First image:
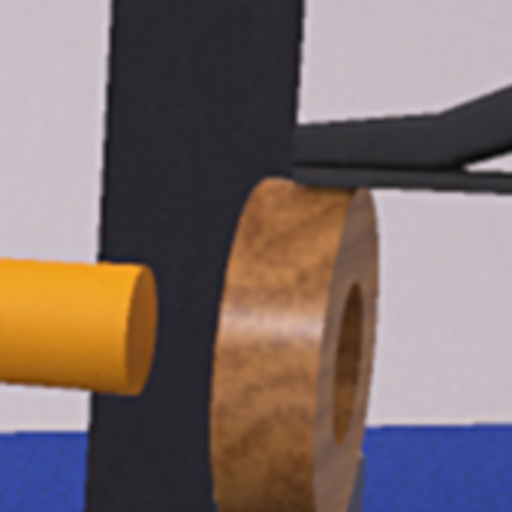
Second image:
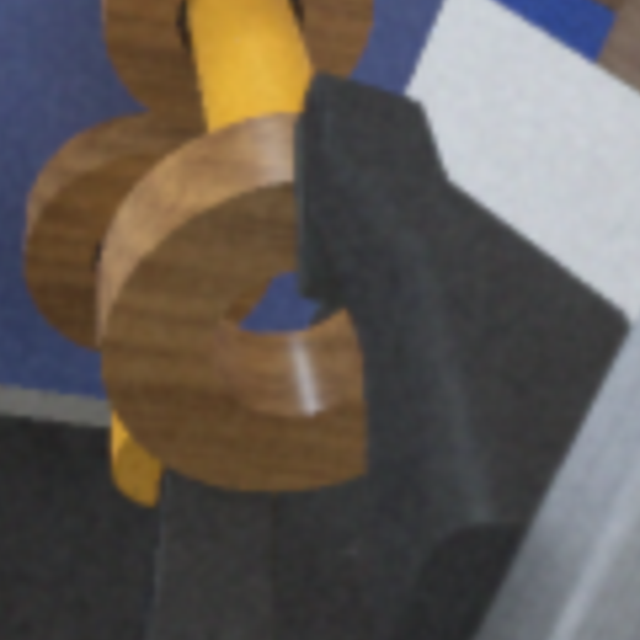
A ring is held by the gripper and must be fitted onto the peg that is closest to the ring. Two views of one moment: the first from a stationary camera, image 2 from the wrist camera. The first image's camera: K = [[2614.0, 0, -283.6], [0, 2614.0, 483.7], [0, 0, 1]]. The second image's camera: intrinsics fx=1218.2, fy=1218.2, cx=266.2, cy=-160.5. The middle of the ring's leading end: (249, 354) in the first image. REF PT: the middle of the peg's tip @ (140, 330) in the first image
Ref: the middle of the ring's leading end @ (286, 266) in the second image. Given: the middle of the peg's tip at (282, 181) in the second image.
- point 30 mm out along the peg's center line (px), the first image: (364, 346)
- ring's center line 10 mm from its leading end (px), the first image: (325, 361)
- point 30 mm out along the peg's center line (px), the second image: (324, 342)
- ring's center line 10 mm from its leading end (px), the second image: (299, 325)
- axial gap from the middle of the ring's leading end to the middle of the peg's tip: 15.3 mm
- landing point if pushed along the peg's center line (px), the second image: (268, 190)
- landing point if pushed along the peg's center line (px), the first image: (137, 346)

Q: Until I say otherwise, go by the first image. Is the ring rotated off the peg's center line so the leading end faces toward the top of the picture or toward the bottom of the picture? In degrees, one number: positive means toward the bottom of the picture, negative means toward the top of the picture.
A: -1.0

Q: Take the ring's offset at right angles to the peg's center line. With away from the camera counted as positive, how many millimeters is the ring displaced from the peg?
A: -1.2 mm

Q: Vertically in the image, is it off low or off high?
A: Low

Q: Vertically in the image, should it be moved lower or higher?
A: Higher

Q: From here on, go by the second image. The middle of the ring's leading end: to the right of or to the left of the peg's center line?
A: left
